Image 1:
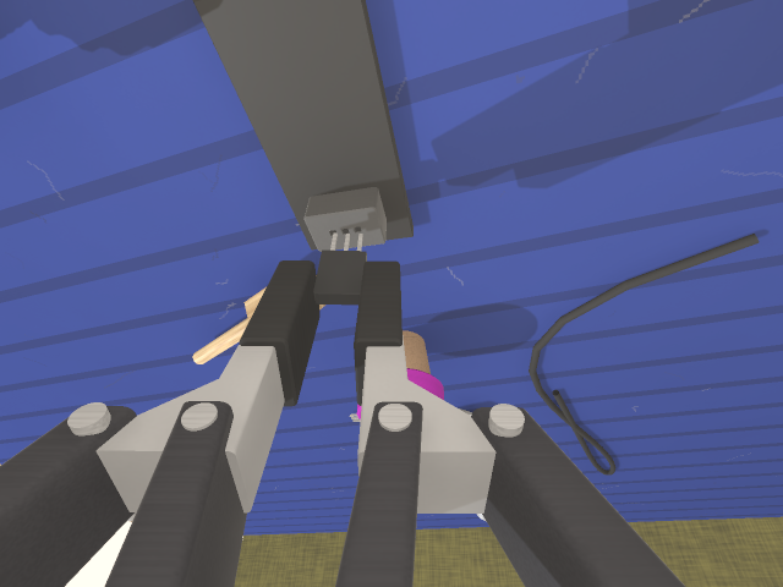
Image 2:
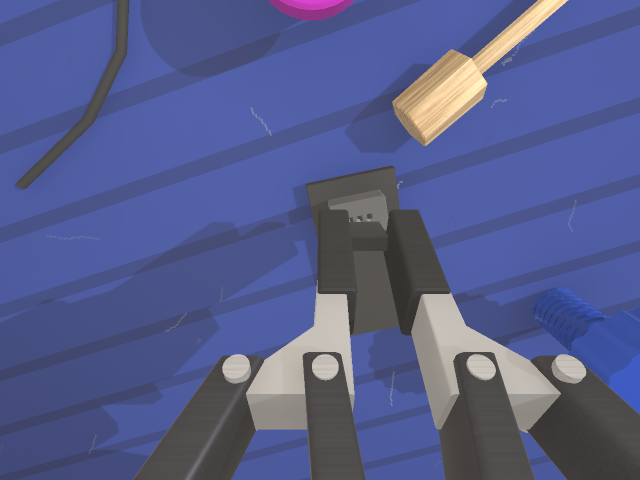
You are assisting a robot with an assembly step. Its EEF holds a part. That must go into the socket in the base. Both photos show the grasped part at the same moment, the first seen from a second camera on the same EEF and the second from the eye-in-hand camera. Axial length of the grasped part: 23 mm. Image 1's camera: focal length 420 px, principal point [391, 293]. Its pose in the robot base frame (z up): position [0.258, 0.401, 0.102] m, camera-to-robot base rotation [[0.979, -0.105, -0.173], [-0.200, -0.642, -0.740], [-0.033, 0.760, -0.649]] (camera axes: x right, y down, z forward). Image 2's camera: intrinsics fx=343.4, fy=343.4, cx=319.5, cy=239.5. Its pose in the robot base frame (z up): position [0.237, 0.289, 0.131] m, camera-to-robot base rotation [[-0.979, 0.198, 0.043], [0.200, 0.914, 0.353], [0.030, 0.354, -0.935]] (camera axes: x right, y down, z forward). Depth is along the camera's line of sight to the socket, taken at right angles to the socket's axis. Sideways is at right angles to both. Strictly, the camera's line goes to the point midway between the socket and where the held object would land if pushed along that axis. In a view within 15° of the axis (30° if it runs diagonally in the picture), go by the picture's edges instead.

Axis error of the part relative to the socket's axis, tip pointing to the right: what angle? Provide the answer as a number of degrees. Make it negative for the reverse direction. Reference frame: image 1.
0
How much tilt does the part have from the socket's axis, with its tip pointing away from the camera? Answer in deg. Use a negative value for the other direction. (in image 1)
0
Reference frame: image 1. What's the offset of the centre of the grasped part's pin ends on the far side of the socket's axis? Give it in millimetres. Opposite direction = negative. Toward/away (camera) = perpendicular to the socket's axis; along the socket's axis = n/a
0
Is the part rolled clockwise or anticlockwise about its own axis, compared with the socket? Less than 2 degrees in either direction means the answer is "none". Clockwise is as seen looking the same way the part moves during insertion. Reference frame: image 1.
clockwise
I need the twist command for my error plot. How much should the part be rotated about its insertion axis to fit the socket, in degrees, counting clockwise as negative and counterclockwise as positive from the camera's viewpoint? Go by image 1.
12°
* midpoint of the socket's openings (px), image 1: [345, 231]
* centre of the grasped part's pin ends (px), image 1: [348, 234]
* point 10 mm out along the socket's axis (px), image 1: [341, 257]
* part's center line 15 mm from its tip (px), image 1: [342, 274]
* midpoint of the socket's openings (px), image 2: [359, 218]
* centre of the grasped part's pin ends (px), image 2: [357, 220]
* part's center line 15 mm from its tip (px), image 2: [364, 234]
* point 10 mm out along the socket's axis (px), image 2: [364, 227]
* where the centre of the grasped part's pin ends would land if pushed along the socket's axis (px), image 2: [357, 219]
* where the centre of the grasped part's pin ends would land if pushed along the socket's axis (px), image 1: [348, 231]
